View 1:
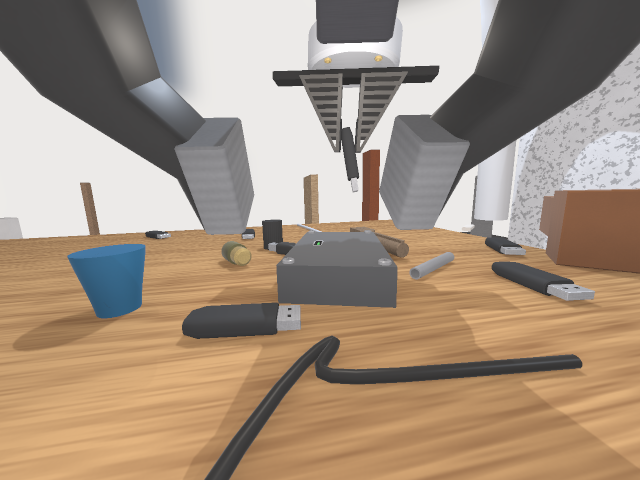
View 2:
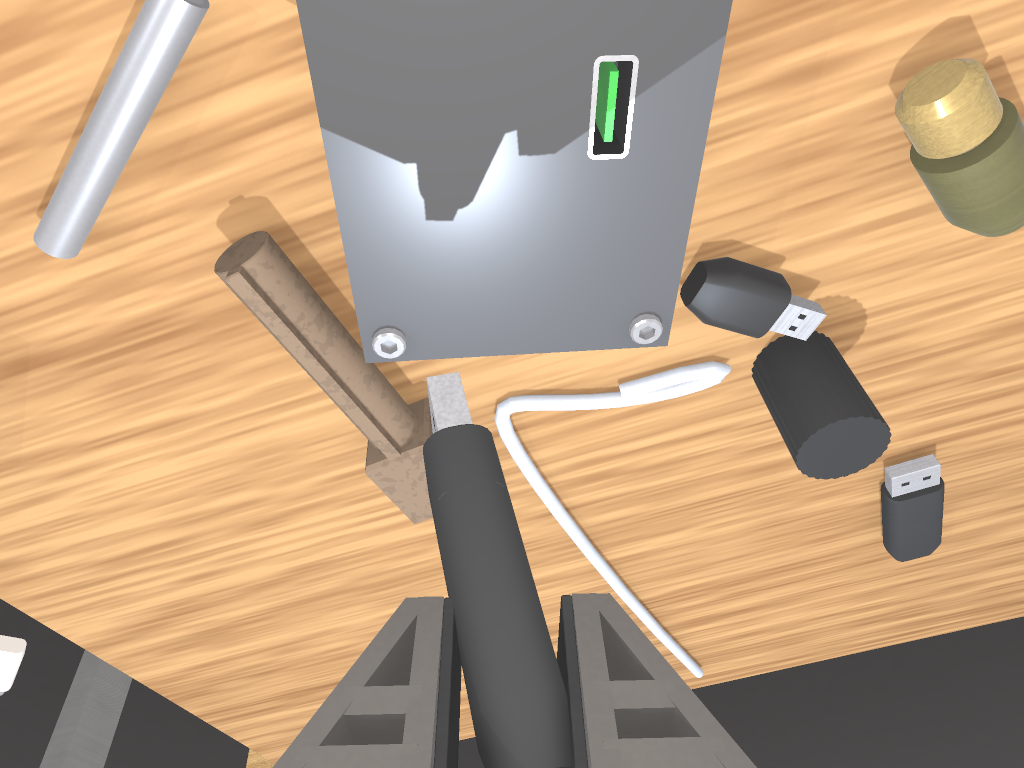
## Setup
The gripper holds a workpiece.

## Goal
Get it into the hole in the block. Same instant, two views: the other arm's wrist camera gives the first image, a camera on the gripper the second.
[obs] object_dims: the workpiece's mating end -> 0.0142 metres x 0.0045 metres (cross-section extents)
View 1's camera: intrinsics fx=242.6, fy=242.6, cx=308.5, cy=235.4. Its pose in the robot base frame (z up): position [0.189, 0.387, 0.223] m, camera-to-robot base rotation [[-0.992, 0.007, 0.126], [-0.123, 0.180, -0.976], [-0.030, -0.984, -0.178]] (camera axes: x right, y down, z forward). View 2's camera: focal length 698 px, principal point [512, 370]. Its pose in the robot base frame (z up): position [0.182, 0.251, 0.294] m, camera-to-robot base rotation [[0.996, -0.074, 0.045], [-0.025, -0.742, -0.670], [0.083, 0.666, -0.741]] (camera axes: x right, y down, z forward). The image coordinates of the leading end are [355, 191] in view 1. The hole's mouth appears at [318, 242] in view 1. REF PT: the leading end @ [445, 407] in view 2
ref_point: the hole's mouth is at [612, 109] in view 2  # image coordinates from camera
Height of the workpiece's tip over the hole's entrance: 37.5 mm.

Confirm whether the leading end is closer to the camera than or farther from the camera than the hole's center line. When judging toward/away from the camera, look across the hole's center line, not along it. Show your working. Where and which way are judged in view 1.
View 1: leading end at [355, 191], hole at [318, 242]
View 2: leading end at [445, 407], hole at [612, 109]
Let g be the gap along the axis, d the offset away from view 1's camera, and s the offset to the right in view 1
s ≈ 29.6 mm
In view 1 it looks 41.6 mm out along the axis: 0.98 g + 0.21 d - 0.02 s = 41.6
In view 2 it looks 24.2 mm out along the axis: 0.42 g + 0.8 d - 0.42 s = 24.2
Solving: g = 37.5 mm, d = 26.1 mm
So: Farther
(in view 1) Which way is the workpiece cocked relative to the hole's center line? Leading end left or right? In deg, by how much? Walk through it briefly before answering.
Leading end at [355, 191]
30 mm back along its center line: [349, 154]
If it were straight, that would be at [355, 153]
The difference has a component of 5.9 px left
At about 1.26 px/mm, that's 5.9 / 1.26 = 4.7 mm
Its rear end leans asin(4.7 / 30) = 9° that way, so its leading end points right
So: Right, 9 degrees
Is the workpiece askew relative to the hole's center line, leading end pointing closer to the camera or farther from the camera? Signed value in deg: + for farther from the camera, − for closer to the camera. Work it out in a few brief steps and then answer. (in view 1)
If it were straight, the workpiece would be seen about 90° from end-on
It's seen about 94° from end-on
Its rear end leans 94 - 90 = 4° farther from the camera, so its leading end points closer to the camera
So: -4
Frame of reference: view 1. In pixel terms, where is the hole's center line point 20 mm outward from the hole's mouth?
[317, 216]
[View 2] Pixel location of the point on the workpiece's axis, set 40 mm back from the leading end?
[512, 689]
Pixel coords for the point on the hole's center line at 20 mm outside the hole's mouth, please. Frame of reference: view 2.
[639, 166]
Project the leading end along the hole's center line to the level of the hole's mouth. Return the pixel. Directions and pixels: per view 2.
[443, 262]
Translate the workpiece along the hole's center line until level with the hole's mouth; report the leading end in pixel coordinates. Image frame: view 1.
[355, 236]
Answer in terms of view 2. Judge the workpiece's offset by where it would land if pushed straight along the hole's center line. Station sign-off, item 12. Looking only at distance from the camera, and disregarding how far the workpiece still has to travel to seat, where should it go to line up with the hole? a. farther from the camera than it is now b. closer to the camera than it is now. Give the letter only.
b
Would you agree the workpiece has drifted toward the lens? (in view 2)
No
